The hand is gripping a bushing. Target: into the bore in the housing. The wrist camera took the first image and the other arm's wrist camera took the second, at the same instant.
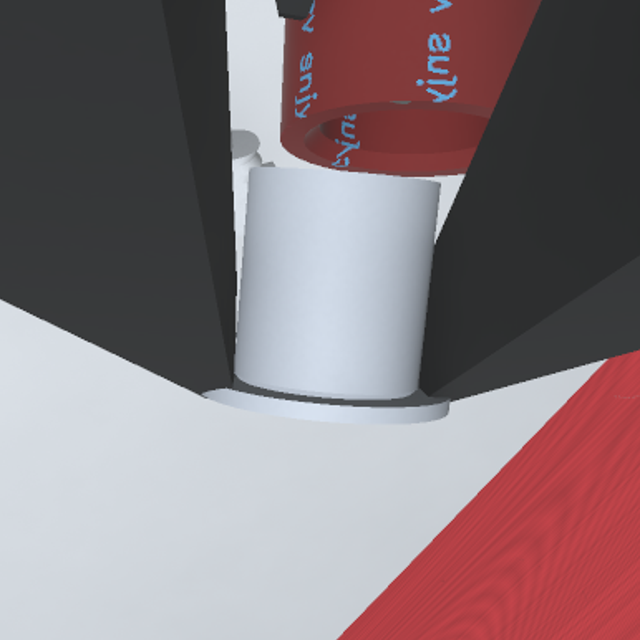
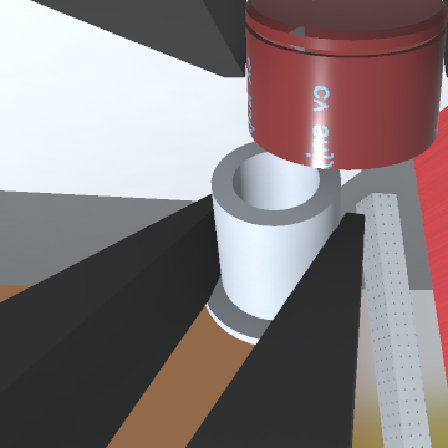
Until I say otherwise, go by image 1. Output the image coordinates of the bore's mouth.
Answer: [410, 143]
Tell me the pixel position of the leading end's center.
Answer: [344, 176]
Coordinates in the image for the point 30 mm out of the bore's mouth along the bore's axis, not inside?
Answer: [401, 367]
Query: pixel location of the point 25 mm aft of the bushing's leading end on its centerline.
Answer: [325, 376]
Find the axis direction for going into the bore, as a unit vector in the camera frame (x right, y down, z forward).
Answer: [0.04, -1.00, 0.00]
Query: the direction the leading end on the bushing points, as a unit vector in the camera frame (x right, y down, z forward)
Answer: [0.08, -0.98, -0.20]
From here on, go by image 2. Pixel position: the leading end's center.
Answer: [276, 179]
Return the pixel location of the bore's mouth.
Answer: [342, 123]
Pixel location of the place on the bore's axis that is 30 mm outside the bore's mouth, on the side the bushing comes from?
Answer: [337, 256]
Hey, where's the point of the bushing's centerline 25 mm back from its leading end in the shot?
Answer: [280, 271]
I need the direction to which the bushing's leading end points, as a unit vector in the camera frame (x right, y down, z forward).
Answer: [-0.03, -0.79, -0.61]
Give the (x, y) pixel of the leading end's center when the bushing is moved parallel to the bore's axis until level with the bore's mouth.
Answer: [275, 142]
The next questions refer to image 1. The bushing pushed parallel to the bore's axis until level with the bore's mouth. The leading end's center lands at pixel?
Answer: [347, 115]
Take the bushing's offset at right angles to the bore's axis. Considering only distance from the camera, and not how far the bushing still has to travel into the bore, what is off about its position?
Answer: It is too close to the camera
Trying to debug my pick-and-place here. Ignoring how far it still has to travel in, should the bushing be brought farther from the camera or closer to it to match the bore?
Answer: Farther
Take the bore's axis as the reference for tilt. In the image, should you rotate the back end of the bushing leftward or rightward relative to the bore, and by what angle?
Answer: Rightward, 3°
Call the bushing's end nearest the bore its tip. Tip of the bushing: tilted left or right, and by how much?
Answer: Right by 3°
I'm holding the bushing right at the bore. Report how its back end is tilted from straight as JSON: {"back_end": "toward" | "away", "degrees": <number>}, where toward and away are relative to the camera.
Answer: {"back_end": "away", "degrees": 12}
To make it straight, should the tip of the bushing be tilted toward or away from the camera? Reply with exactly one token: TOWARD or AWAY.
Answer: AWAY
